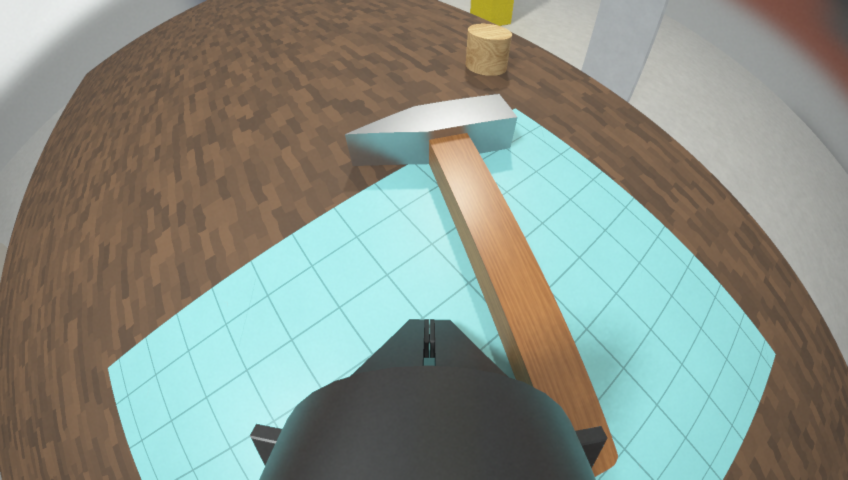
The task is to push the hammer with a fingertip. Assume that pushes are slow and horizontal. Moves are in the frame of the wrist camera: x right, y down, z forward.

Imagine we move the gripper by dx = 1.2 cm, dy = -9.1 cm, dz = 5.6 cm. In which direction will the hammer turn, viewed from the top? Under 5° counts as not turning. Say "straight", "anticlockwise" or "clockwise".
anticlockwise
